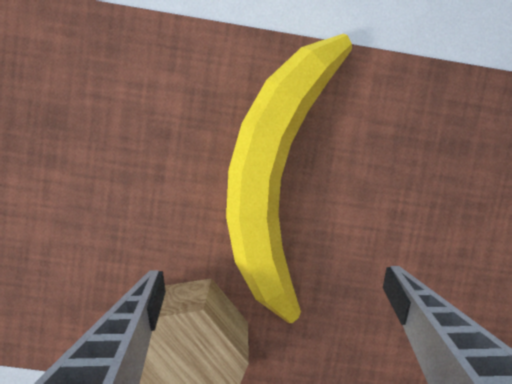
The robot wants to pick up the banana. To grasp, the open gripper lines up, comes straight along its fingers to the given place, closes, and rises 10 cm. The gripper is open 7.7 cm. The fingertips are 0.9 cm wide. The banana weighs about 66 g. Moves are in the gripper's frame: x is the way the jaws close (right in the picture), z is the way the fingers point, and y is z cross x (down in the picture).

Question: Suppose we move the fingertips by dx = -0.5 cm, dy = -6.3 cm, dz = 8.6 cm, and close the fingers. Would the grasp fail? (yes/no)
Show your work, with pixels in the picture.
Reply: Open fingertips: [175, 60] and [333, 60]
Their height above the table: 2.7 cm
Way in: clear.
Between the pads: nothing. They close 0.3 cm short of it.
Answer: yes
